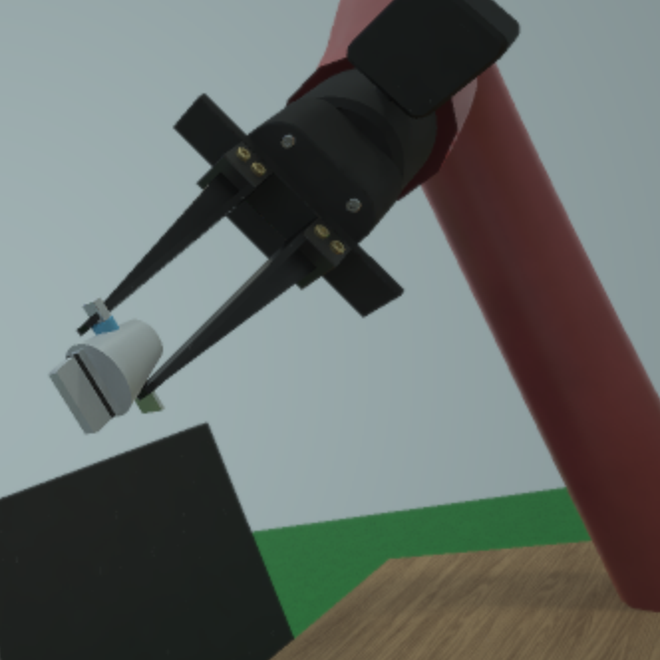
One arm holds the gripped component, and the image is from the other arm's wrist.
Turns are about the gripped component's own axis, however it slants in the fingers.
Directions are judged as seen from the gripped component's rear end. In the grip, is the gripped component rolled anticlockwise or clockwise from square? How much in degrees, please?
16 deg anticlockwise
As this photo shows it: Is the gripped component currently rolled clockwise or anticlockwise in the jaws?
Clockwise
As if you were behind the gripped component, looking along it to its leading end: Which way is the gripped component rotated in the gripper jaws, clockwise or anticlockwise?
Anticlockwise
